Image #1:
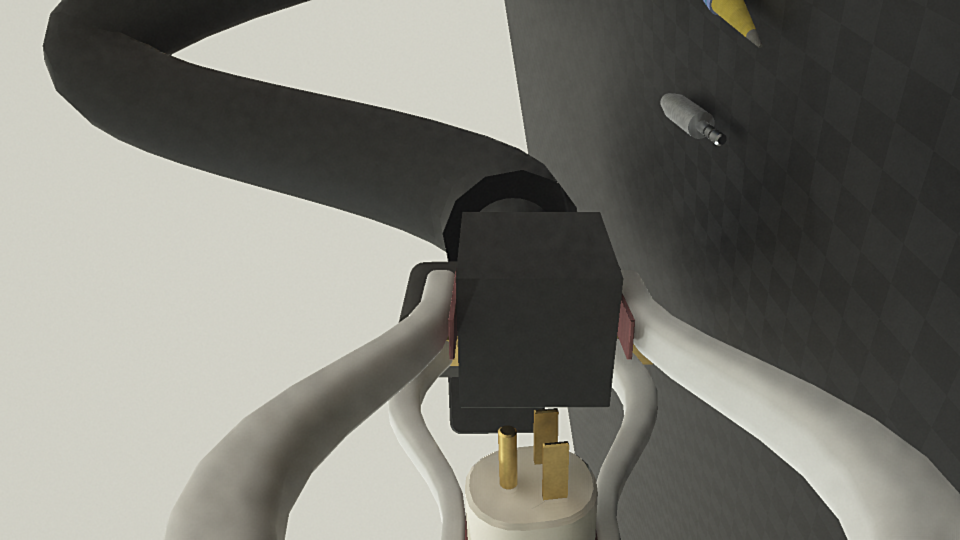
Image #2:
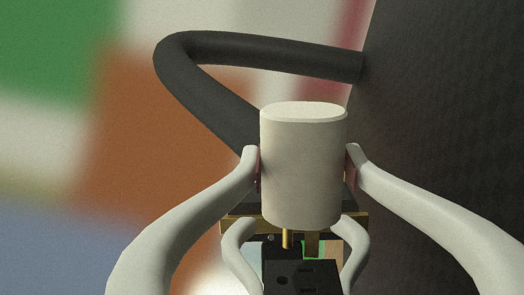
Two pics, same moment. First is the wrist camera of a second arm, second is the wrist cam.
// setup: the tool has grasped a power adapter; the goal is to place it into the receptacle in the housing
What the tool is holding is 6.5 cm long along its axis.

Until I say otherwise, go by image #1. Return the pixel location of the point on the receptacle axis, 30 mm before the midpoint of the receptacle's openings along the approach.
[518, 460]

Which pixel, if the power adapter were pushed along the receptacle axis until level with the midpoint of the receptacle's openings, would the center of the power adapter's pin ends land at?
[532, 390]

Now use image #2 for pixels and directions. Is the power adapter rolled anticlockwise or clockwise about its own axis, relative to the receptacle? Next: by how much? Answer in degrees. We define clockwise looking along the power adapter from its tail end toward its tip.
6.6 deg clockwise

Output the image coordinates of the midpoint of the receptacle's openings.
[295, 279]

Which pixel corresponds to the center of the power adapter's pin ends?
[300, 247]

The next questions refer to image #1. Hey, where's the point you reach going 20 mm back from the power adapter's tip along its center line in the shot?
[530, 487]

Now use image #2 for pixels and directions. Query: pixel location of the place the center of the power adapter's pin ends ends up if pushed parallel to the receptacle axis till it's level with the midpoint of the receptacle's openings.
[300, 268]

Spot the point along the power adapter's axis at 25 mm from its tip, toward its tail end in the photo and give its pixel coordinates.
[301, 199]

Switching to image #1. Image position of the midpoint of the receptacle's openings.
[520, 371]

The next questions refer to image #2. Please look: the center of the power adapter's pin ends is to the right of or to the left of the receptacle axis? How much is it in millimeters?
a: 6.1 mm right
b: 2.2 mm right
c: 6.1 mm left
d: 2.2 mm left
b

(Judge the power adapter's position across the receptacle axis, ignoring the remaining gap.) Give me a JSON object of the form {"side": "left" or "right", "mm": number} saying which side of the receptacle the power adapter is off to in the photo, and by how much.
{"side": "right", "mm": 2.2}

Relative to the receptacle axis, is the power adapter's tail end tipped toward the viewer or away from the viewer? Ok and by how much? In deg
1.5 deg away

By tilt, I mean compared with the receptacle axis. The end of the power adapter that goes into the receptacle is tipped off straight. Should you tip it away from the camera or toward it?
away

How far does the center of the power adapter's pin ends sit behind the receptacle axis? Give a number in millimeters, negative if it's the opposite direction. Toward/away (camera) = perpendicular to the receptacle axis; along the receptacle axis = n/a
+7.7

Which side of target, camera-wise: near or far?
Far.

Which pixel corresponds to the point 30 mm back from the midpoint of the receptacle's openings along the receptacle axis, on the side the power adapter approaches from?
[295, 223]

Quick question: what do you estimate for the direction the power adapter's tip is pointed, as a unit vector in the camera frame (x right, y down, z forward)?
[0.01, 0.94, 0.35]

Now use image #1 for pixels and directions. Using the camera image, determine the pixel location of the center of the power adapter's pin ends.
[530, 427]
